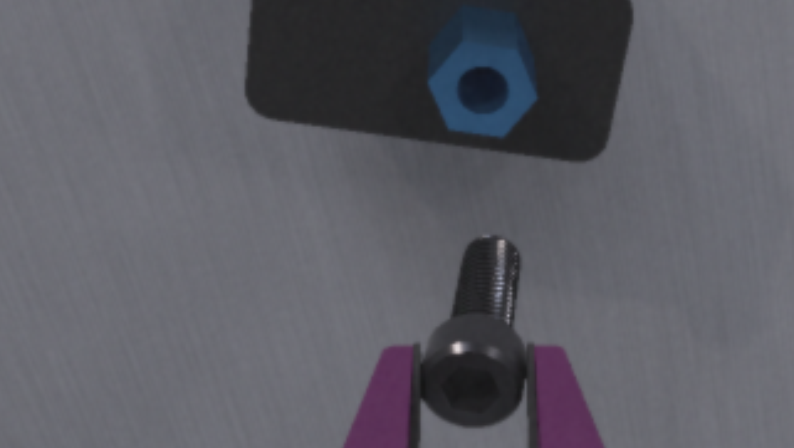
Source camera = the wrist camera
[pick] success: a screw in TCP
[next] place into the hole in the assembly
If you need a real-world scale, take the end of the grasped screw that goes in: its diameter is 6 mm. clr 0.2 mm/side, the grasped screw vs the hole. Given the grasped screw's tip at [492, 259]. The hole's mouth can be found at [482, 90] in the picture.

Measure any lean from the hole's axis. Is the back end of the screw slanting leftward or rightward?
It slants leftward.

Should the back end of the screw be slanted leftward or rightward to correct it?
It should be slanted rightward.

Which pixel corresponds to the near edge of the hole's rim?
[482, 66]

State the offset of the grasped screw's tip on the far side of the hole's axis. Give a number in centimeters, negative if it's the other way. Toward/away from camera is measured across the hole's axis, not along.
0.0

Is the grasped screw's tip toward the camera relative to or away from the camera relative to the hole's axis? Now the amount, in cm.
0.0 cm

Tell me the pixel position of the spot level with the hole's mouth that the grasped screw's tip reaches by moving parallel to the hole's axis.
[488, 89]

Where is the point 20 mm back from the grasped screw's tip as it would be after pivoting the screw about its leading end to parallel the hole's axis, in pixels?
[494, 370]

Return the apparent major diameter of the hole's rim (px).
52 px

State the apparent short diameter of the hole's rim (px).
48 px

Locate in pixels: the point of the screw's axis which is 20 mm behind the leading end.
[473, 370]

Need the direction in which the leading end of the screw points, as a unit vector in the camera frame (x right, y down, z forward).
[0.00, -0.53, 0.85]

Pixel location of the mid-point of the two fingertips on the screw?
[474, 358]

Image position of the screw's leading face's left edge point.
[463, 258]

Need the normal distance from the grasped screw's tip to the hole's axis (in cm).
0.1 cm
